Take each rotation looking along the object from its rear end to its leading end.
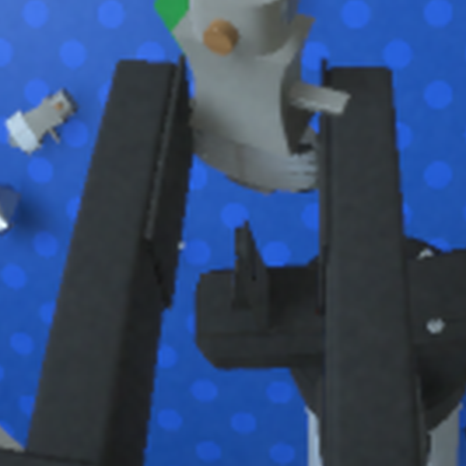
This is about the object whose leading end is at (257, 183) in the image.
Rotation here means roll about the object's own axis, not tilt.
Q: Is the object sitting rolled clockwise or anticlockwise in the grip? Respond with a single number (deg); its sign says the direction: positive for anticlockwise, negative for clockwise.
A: -21

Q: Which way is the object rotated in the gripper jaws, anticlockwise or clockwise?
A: Clockwise
